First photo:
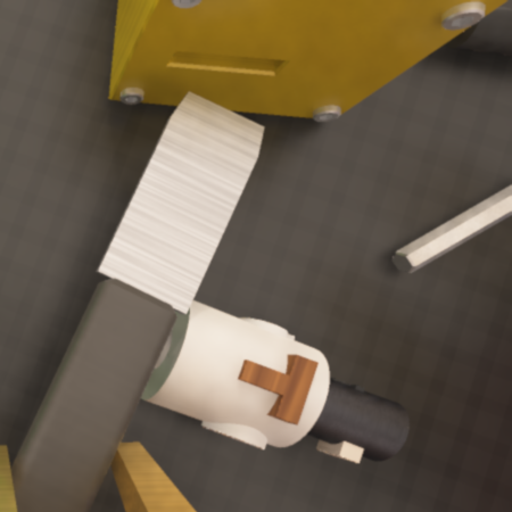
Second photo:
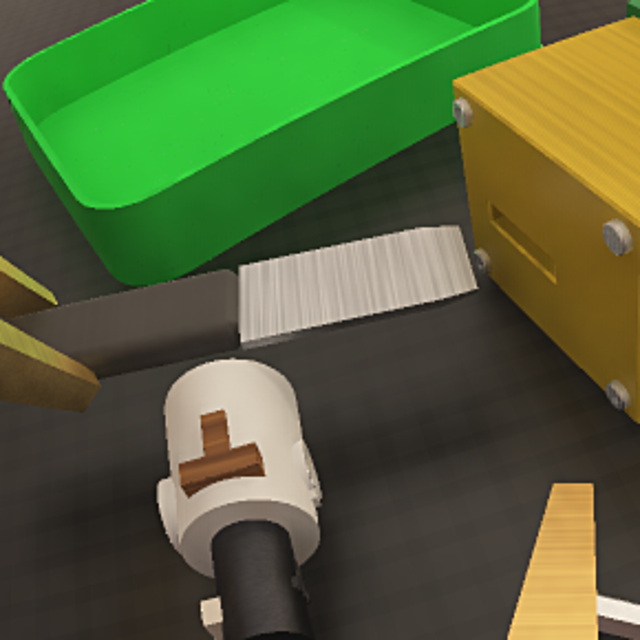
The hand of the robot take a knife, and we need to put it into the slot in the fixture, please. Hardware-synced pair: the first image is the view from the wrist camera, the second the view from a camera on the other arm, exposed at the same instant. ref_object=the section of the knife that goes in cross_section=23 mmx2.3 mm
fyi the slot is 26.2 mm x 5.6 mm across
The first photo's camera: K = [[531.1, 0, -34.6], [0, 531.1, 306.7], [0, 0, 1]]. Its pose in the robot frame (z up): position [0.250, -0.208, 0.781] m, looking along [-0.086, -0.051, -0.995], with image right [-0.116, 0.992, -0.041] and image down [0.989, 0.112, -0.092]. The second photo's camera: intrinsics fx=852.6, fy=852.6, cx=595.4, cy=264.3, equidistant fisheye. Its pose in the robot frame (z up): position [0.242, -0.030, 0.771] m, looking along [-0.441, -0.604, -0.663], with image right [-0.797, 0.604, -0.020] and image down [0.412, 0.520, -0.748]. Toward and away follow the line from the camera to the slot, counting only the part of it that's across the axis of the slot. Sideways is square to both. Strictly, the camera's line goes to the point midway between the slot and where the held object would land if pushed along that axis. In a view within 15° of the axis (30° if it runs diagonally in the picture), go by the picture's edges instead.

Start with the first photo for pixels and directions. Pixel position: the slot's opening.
(226, 63)
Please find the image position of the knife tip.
(225, 110)
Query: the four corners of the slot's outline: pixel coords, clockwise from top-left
(177, 52), (286, 62), (273, 74), (169, 65)
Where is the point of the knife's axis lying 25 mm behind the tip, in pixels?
(183, 199)
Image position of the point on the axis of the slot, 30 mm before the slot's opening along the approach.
(217, 179)
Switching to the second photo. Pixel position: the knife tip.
(468, 258)
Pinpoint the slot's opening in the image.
(520, 240)
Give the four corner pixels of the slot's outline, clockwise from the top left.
(488, 202), (553, 261), (554, 281), (490, 221)
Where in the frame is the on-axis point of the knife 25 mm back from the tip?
(354, 282)
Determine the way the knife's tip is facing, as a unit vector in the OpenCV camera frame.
[0.95, -0.20, 0.22]
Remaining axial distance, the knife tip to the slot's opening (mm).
13.2 mm
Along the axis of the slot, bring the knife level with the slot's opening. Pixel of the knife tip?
(519, 233)
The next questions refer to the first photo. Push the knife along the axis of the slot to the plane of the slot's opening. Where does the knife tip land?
(229, 59)
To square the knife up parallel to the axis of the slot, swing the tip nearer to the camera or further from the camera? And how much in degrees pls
8° nearer
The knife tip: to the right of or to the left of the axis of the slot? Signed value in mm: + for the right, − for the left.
0.6
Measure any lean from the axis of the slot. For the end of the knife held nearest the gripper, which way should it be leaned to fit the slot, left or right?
right
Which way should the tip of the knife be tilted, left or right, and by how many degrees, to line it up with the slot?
Left, 18 degrees
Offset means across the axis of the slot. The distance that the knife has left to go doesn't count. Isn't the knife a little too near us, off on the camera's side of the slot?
Yes
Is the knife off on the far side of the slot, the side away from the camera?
No
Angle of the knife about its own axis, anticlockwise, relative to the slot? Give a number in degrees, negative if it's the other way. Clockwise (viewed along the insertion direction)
-3
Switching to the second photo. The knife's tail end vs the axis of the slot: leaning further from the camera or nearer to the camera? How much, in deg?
14° further
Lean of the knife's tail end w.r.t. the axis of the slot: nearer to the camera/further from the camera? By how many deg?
14° further
